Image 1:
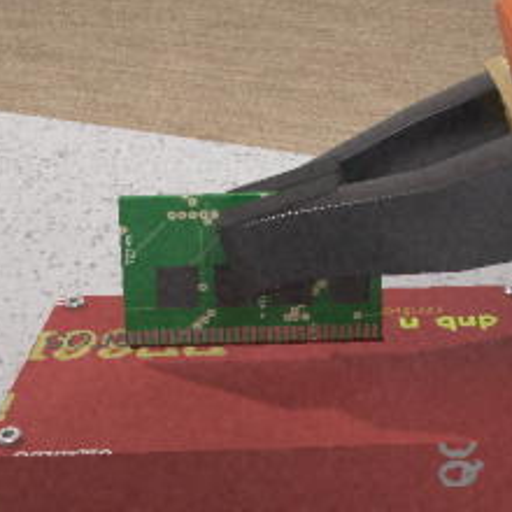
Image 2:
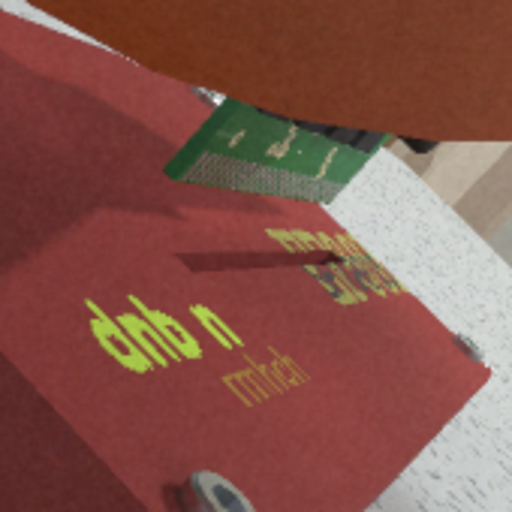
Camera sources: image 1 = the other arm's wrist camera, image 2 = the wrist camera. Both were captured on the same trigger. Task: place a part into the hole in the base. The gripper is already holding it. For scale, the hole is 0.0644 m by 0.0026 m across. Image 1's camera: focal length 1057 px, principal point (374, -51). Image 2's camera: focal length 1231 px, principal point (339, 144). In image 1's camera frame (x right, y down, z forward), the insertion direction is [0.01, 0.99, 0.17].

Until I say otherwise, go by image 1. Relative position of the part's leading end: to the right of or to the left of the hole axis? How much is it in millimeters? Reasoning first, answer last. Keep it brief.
Bottom at (255, 340), hole at (257, 342)
Gap along the axis ≈ 4.5 mm
Pushed straight in, it lands at (255, 357)
Its miss has a component of 2.7 px to the left
Scale that way ≈ 4.0 px/mm
Offset = 2.7 / 4.0 = 0.7 mm
Answer: Left, 0.7 mm
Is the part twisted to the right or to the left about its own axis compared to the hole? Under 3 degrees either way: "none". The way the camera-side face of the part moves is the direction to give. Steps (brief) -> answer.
Across its bottom, its midline runs from (131, 343) to (378, 336)
Matched to the hole, that would run from (131, 343) to (378, 336)
So it's rolled about 0°
Answer: none
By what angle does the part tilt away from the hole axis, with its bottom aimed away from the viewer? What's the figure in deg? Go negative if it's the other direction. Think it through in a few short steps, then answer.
If it were straight, the part would be seen about 60° from end-on
It's seen about 60° from end-on
Its rear end leans 60 - 60 = 0°
Answer: 0
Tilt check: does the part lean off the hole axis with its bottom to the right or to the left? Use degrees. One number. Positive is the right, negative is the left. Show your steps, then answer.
Bottom at (255, 340)
30 mm back along its center line: (251, 226)
If it were straight, that would be at (251, 226)
The difference has a component of 0.4 px to the left
At about 4.14 px/mm, that's 0.4 / 4.14 = 0.1 mm
Its rear end leans asin(0.1 / 30) = 0° that way
Answer: 0
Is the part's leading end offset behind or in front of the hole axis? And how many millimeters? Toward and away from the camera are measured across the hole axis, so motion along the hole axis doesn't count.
In front, 6.8 mm
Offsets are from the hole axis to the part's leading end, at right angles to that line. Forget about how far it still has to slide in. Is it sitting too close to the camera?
Yes
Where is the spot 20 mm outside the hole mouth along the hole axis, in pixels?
(255, 269)
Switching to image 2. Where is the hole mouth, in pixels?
(277, 258)
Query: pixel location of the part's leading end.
(262, 191)
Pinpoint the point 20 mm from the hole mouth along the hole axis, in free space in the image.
(390, 133)
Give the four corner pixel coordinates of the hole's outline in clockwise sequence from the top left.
(172, 252), (331, 250), (344, 263), (192, 272)
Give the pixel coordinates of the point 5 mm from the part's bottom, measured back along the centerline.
(290, 160)
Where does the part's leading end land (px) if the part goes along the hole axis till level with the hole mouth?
(237, 219)
